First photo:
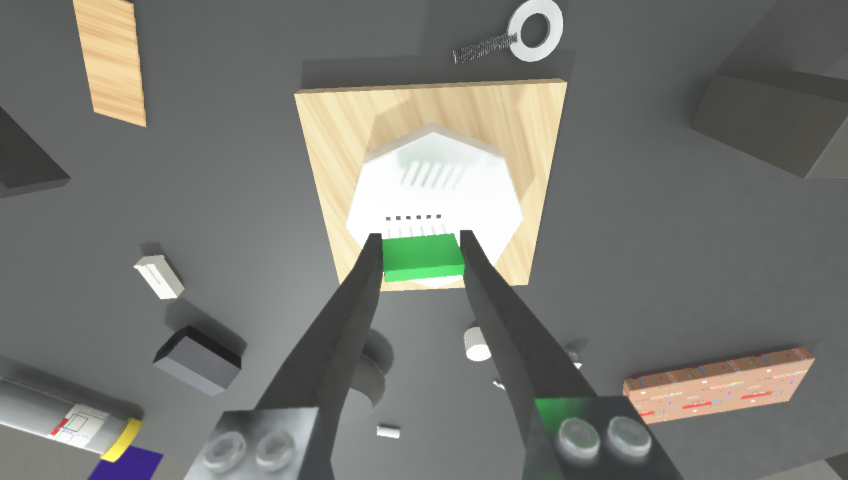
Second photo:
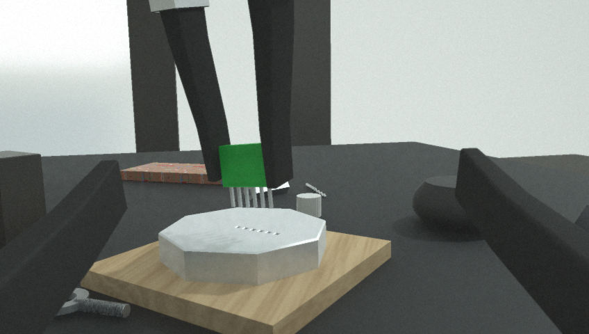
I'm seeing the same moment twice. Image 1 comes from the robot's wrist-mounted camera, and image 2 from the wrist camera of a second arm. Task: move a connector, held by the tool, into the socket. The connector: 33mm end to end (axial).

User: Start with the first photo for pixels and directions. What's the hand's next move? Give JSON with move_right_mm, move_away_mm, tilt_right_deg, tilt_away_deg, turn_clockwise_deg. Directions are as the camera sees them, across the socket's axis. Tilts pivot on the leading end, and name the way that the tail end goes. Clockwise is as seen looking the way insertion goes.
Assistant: {"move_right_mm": -1.1, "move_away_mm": 2.2, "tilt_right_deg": -6, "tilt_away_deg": 0, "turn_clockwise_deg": -1}
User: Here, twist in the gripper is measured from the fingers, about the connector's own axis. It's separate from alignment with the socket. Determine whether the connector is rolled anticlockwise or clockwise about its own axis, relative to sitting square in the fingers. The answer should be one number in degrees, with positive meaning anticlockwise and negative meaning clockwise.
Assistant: 0
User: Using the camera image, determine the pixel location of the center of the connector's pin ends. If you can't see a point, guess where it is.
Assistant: [415, 227]
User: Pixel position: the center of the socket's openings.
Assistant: [413, 217]
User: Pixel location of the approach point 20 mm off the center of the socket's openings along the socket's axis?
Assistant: [413, 240]
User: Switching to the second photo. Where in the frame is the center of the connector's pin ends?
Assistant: [251, 207]
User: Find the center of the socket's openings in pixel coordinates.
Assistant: [256, 230]
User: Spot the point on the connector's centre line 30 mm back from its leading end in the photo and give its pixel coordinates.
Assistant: [245, 150]
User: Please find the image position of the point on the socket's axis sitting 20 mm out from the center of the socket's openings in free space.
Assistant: [255, 193]
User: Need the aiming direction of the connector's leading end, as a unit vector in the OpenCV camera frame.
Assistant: [0.10, 0.99, 0.10]
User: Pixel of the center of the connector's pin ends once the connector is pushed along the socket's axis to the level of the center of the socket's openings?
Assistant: [252, 230]
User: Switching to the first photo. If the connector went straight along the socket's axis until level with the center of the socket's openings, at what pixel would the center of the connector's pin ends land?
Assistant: [415, 213]
